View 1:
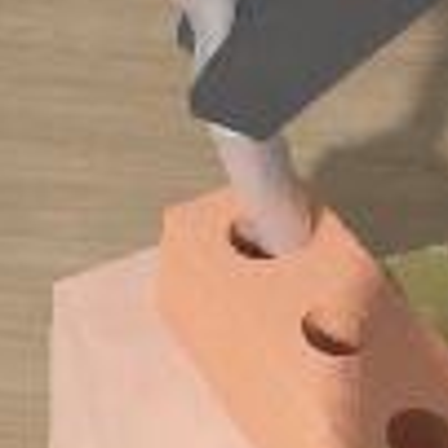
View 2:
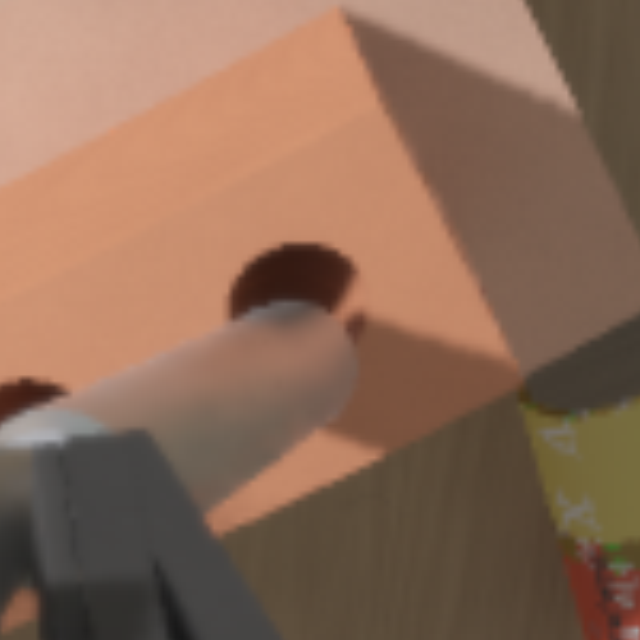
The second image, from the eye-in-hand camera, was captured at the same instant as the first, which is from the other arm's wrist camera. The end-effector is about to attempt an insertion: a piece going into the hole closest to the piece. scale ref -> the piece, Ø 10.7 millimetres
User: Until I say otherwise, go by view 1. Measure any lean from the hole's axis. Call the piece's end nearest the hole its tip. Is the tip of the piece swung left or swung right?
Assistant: It's swung right.
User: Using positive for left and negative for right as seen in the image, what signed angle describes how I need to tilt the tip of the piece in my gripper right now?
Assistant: 11°
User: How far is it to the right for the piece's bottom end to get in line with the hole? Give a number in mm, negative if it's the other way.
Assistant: -4.0
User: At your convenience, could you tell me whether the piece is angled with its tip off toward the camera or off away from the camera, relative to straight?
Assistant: Away
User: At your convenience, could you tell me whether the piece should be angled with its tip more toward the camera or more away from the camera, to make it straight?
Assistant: Toward
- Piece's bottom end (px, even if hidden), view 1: (282, 230)
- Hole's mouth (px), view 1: (258, 236)
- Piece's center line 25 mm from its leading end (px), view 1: (263, 175)
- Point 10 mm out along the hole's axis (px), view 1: (264, 199)
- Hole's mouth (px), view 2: (297, 309)
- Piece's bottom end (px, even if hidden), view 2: (295, 365)
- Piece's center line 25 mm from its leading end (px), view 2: (202, 420)
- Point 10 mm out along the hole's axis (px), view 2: (308, 361)
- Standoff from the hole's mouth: 2.0 mm
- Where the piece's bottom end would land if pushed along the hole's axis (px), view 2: (293, 355)
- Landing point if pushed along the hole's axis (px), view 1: (280, 237)
